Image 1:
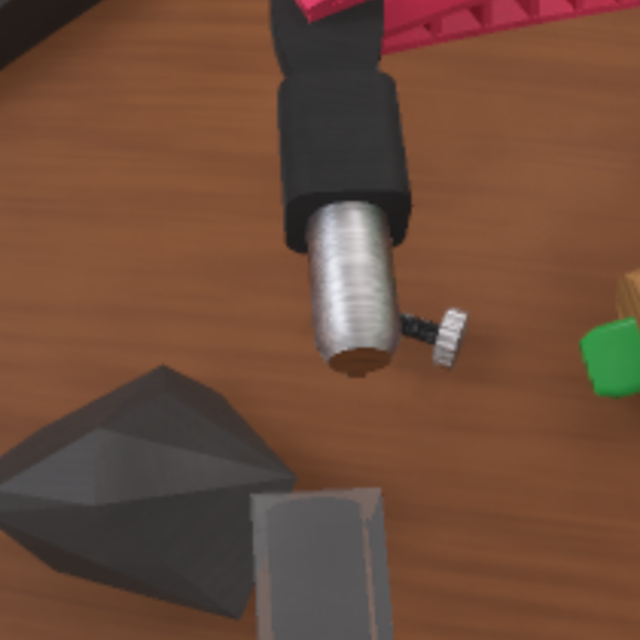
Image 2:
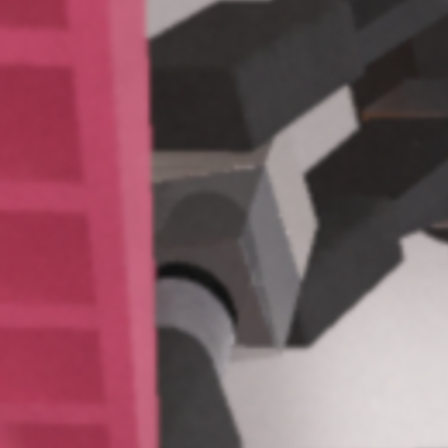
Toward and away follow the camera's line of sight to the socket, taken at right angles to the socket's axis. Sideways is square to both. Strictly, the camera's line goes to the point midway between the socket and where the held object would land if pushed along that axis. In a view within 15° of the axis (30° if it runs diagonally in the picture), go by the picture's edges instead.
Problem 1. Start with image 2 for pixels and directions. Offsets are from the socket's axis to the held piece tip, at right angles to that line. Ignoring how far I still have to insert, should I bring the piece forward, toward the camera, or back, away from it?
I should bring it back.

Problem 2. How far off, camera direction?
8.0 mm too close to the camera.
